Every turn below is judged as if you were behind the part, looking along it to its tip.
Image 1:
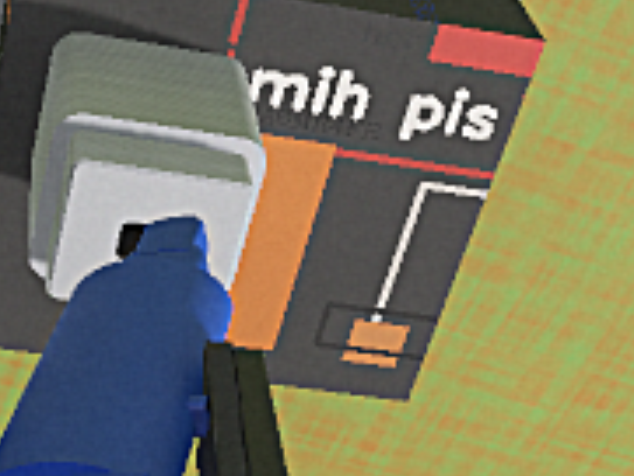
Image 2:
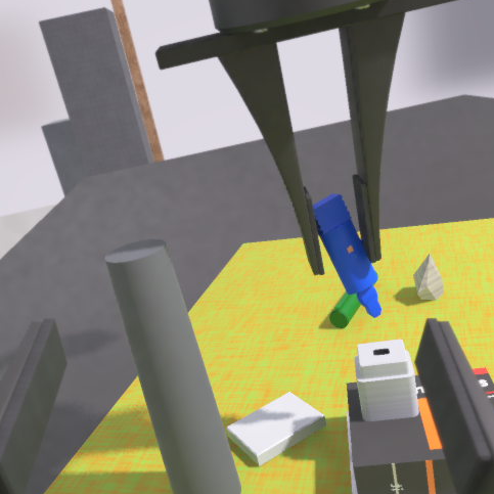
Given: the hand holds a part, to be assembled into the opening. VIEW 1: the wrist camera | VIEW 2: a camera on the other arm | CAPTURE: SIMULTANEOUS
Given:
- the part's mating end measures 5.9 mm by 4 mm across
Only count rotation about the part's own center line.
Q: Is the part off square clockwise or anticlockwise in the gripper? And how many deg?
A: 13.6° anticlockwise
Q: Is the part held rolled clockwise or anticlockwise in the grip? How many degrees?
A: 13.6° anticlockwise
